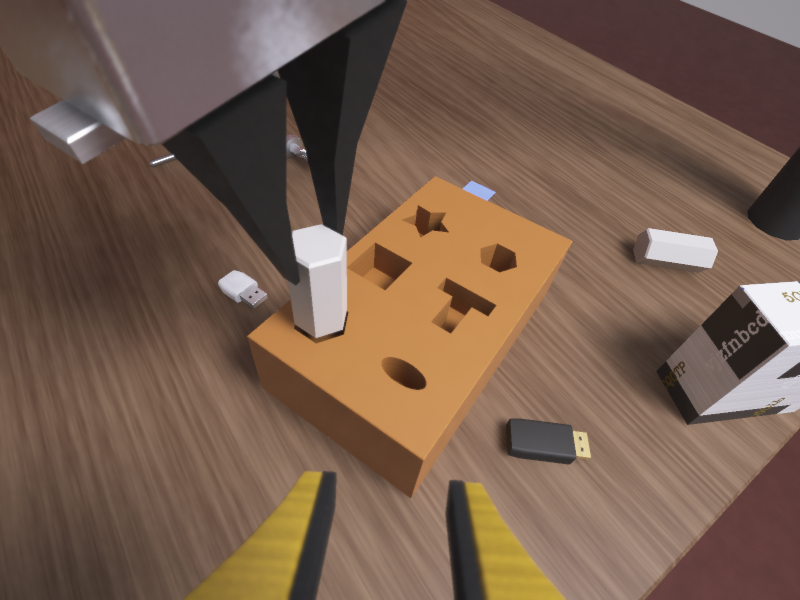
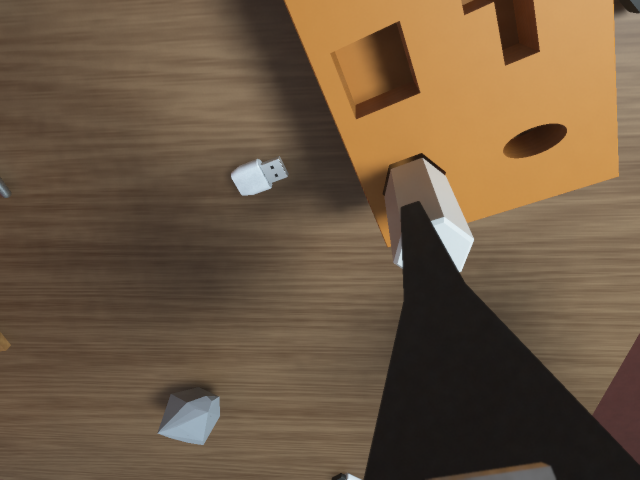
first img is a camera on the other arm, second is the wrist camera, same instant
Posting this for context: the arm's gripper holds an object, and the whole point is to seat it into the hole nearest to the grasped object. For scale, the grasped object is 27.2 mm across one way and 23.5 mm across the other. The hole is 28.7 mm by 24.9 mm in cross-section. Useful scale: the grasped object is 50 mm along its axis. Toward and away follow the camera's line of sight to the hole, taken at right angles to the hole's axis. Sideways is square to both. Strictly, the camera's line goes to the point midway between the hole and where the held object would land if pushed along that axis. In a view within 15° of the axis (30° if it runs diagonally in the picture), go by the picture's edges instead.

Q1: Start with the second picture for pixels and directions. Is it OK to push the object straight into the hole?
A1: Yes. It's lined up and straight, so guide it straight in.
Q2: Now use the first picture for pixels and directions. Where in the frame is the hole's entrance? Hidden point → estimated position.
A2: (321, 320)
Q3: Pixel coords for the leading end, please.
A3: (321, 317)
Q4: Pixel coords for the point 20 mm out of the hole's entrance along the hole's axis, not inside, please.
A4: (319, 294)
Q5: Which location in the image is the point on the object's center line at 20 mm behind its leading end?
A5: (319, 290)
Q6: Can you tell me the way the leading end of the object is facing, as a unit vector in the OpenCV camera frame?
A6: [-0.08, 0.64, 0.76]
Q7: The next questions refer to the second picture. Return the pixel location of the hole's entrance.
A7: (413, 183)
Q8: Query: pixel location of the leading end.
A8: (414, 185)
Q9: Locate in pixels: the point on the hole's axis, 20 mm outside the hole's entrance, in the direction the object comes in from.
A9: (420, 205)
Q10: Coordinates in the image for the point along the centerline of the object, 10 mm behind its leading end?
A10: (417, 196)
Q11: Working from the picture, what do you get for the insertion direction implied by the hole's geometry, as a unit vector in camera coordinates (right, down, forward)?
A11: [0.06, -0.56, 0.82]
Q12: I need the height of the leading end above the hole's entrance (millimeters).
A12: 2 mm
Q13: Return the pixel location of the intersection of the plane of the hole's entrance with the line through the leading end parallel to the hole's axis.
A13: (413, 183)
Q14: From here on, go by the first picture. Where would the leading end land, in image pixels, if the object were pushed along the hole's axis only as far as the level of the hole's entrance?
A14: (321, 320)
